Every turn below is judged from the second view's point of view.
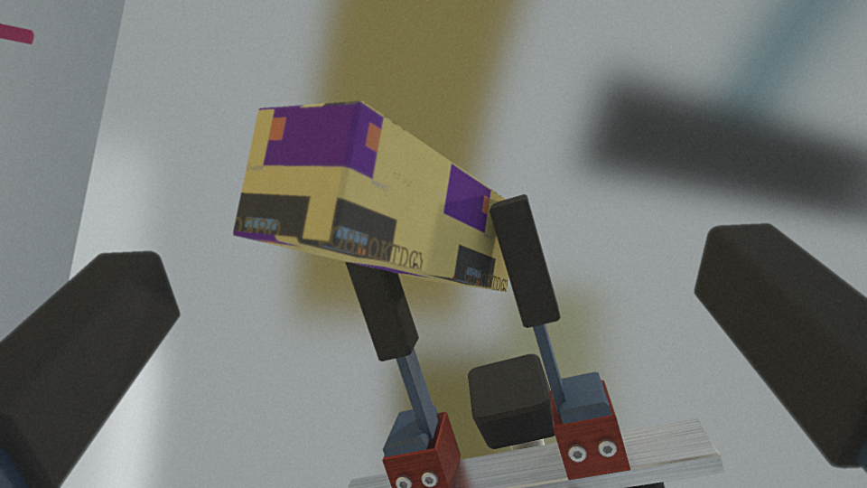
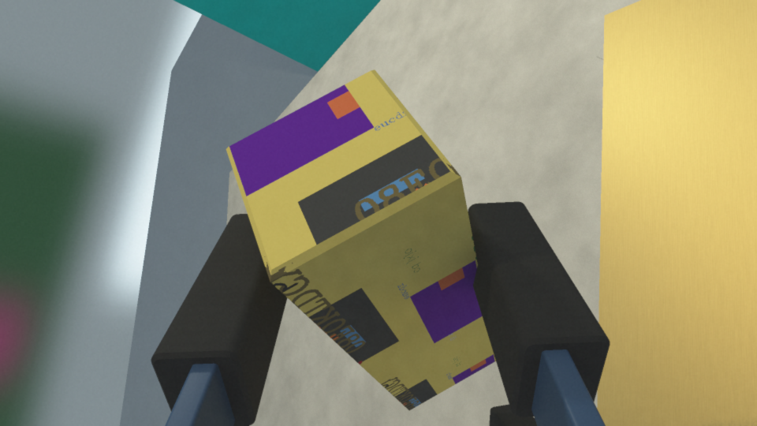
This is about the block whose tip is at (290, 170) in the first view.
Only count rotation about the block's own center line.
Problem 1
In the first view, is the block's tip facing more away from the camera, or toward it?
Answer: toward
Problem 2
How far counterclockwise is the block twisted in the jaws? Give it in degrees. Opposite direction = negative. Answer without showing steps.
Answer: 23.2
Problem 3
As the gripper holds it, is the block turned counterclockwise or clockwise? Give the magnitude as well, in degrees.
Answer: 23.2° counterclockwise
